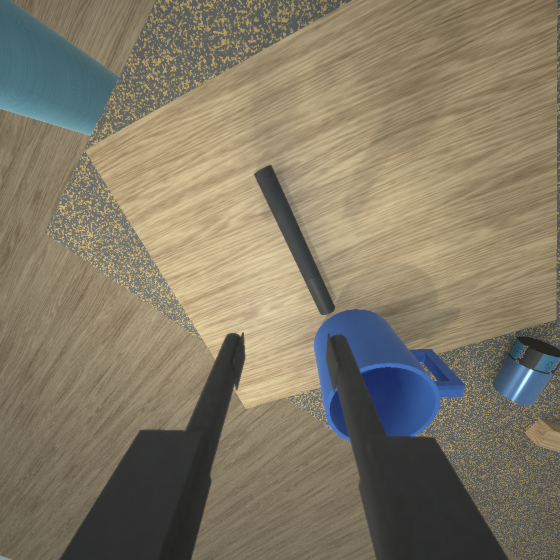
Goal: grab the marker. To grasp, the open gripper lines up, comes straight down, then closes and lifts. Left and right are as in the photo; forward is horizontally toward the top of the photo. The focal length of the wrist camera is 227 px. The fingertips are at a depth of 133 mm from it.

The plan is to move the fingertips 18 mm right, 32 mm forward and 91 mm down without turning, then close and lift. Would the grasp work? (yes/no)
yes

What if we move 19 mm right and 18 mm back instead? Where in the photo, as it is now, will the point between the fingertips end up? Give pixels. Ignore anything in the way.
[316, 371]

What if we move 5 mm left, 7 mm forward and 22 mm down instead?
[278, 316]

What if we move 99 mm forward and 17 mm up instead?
[287, 147]

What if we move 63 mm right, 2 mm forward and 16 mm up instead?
[409, 364]
